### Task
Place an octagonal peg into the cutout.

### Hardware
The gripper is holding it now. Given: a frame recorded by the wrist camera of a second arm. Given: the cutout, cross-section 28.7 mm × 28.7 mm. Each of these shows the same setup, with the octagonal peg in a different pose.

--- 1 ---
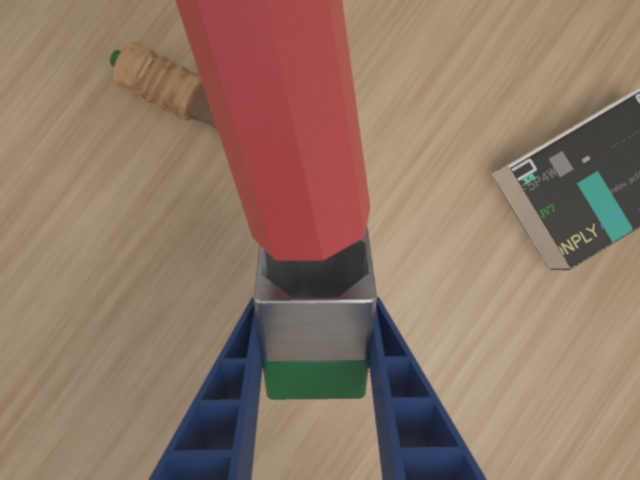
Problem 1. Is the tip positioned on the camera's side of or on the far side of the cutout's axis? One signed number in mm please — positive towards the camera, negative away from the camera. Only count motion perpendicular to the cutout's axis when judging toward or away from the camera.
2.4
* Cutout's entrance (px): [314, 258]
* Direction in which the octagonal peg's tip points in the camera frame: [0.17, 0.78, 0.60]

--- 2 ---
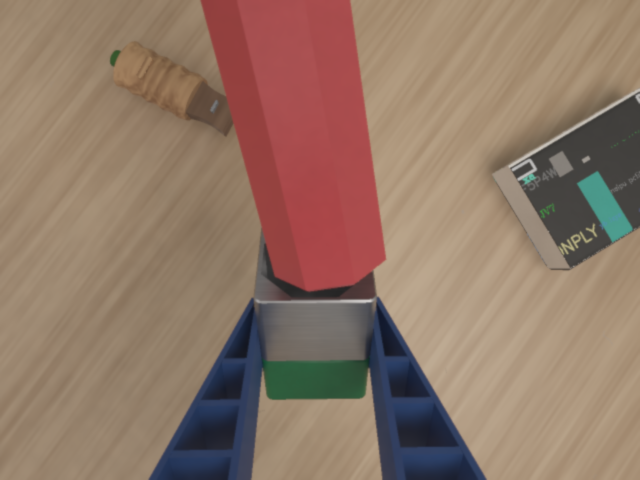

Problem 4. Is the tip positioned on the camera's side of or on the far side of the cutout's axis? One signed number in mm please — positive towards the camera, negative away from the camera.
4.7
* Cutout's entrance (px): [314, 258]
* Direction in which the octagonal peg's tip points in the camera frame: [0.18, 0.86, 0.48]

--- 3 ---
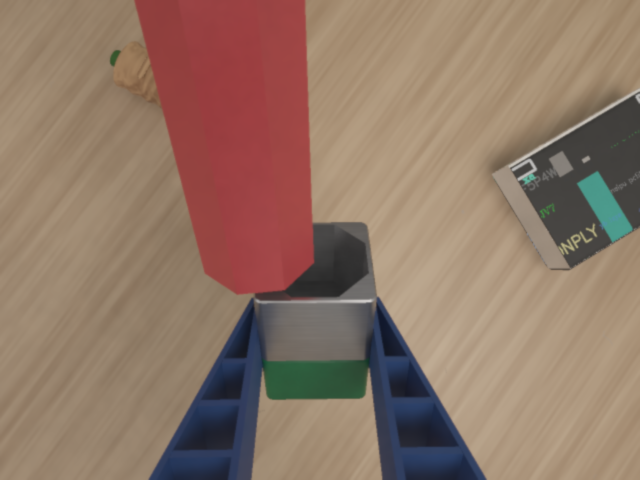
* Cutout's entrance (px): [314, 258]
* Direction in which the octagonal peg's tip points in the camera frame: [0.01, 0.72, 0.69]
